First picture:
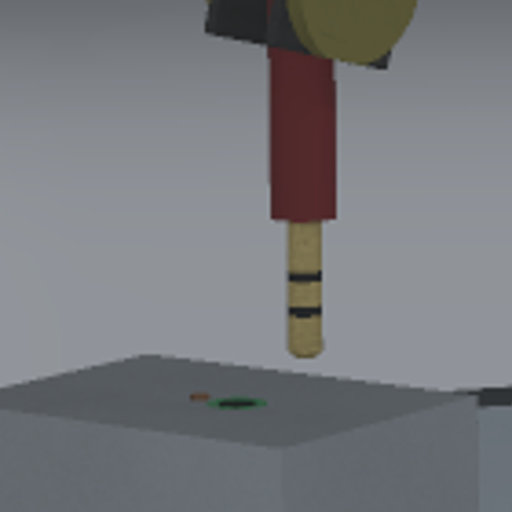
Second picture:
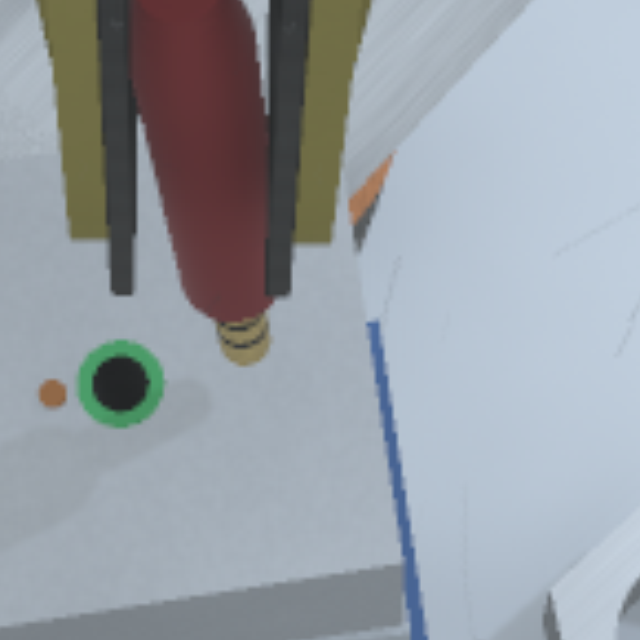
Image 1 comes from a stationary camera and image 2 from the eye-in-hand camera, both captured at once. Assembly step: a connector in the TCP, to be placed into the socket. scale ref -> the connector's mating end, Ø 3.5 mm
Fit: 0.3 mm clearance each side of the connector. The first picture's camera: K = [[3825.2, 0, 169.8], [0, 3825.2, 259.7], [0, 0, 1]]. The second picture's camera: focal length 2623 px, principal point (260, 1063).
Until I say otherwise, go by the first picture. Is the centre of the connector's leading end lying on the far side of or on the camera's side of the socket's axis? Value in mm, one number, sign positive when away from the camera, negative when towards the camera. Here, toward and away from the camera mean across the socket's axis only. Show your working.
The first picture: tip at (305, 355), socket at (237, 403)
The second picture: tip at (245, 342), socket at (120, 384)
Let g be the gap along the axis, d the offset away from the first picture's camera, and s the offset to the right in the first picture
s ≈ 7.0 mm
In the first picture it looks 4.7 mm out along the axis: 0.98 g + 0.19 d = 4.7
In the second picture it looks -0.2 mm out along the axis: 0.32 g + 0.84 d + 0.43 s = -0.2
Solving: g = 6.0 mm, d = -6.1 mm
Final answer: -6.1
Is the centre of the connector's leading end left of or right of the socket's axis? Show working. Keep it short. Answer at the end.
Tip at (305, 355), socket at (237, 403)
Gap along the axis ≈ 5.9 mm
Pushed straight in, it lands at (306, 414)
Its miss has a component of 69.0 px right
Scale that way ≈ 9.89 px/mm
Offset = 69.0 / 9.89 = 7.0 mm
Final answer: right
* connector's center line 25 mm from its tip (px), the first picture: (302, 107)
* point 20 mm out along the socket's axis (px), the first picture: (234, 209)
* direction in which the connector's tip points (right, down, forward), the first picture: [0.02, 0.99, 0.15]
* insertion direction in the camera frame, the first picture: [0.02, 0.99, 0.15]
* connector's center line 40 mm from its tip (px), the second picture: (200, 97)
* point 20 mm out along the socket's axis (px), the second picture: (86, 285)
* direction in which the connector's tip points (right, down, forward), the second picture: [0.05, 0.05, 1.00]
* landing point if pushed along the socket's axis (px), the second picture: (250, 370)
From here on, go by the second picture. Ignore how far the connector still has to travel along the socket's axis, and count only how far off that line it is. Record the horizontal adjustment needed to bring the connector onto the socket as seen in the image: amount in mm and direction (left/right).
9.1 mm left
